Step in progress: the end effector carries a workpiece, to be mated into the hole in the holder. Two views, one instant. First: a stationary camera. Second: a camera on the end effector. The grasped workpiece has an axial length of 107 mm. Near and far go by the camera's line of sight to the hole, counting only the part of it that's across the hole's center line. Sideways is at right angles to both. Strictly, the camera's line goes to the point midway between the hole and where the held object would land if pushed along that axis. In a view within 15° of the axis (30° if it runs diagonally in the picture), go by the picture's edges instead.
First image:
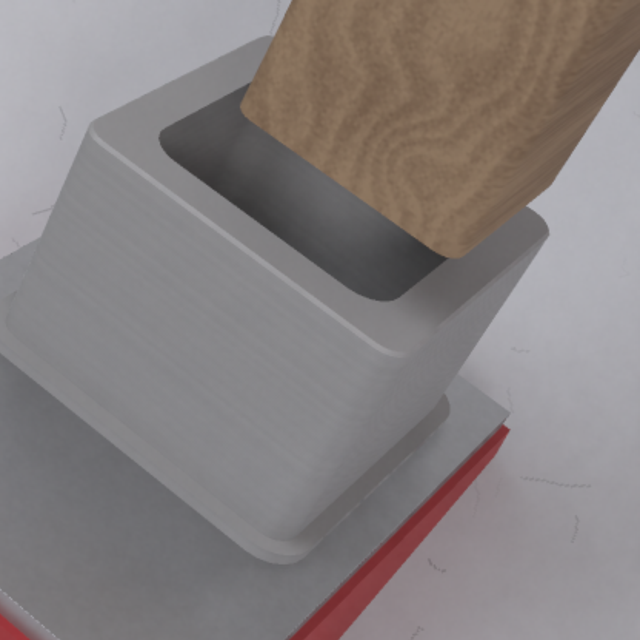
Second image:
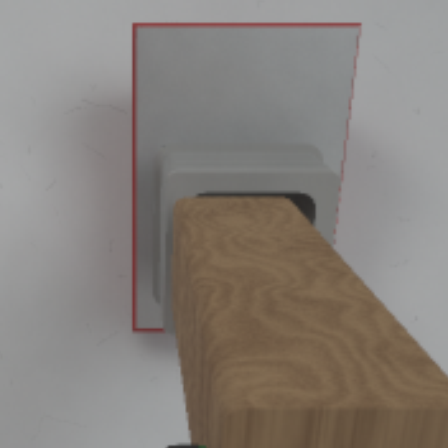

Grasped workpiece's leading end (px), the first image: (400, 144)
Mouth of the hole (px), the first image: (329, 178)
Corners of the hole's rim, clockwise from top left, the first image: (144, 139), (285, 63), (503, 214), (380, 312)
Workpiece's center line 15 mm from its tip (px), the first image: (468, 25)
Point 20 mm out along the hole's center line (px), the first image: (412, 26)
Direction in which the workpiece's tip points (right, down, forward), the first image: [-0.31, 0.71, 0.64]
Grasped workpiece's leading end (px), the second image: (230, 257)
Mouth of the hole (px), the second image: (248, 257)
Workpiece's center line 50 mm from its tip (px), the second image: (262, 333)
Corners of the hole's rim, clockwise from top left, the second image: (187, 192), (318, 192), (304, 316), (183, 316)
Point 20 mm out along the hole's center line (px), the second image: (260, 281)
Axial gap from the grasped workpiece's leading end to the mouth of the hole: 9.7 mm
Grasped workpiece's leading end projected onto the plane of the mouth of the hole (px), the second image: (226, 246)
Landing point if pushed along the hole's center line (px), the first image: (359, 215)
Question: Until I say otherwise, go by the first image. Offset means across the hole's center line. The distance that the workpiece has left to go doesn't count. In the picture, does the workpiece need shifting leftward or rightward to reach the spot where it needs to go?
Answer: It needs shifting leftward.
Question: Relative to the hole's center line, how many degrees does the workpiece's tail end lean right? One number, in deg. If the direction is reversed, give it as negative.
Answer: 0
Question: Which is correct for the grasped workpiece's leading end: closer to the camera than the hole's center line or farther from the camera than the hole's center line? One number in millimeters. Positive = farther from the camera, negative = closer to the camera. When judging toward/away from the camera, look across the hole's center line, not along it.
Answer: -4.0
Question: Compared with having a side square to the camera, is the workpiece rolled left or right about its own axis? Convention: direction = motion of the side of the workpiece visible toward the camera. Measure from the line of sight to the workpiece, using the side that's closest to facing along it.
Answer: Left
